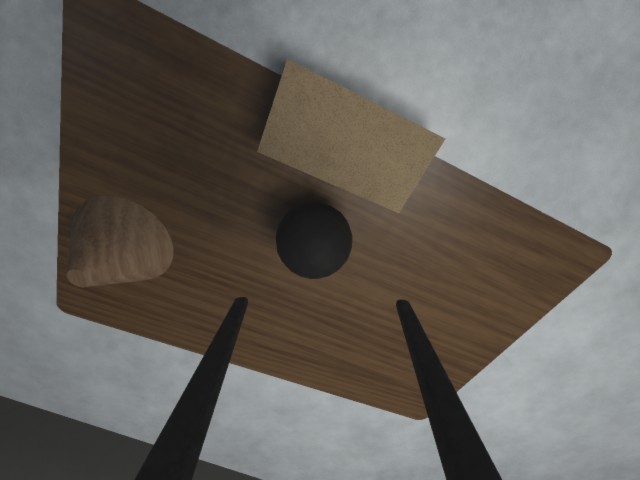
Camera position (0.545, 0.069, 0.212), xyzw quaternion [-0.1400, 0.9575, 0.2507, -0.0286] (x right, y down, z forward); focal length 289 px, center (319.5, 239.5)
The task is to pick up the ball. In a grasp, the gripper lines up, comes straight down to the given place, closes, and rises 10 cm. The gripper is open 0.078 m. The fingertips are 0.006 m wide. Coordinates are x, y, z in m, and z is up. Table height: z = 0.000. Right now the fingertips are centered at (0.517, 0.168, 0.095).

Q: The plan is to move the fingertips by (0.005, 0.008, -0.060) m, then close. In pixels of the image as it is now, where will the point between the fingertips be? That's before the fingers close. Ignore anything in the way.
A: (313, 251)

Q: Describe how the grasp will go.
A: It's held firmly, and lifts cleanly.

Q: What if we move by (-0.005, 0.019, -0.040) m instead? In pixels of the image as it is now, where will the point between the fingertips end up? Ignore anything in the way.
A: (321, 284)

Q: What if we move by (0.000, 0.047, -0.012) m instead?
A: (301, 343)
